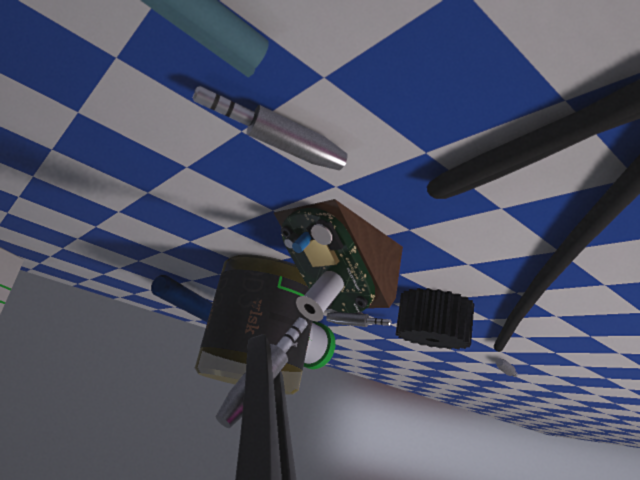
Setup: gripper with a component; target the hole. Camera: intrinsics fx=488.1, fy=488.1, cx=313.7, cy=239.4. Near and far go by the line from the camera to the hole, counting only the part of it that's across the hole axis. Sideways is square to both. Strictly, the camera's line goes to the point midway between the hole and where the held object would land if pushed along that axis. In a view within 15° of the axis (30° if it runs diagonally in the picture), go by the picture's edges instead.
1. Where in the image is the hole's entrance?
(309, 308)
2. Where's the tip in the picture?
(303, 320)
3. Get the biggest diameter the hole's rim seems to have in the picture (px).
13 px
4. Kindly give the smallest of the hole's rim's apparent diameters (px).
8 px
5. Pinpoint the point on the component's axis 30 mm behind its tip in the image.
(242, 396)
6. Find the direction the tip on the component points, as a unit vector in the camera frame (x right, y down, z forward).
[0.52, -0.56, 0.65]
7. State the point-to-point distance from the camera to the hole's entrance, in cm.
15.7 cm
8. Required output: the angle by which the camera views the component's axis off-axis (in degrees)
57.6°
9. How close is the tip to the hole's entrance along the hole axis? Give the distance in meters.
0.0073 m
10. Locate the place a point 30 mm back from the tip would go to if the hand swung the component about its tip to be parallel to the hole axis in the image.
(242, 395)
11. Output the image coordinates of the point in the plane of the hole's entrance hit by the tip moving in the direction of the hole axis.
(315, 305)
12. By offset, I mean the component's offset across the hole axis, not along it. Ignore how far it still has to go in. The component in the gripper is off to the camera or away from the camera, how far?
To the camera, 3.5 mm.
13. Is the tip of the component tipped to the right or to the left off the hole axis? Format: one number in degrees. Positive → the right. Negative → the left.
-0.7
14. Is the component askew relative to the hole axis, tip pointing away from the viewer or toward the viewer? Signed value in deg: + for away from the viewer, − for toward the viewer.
-0.3
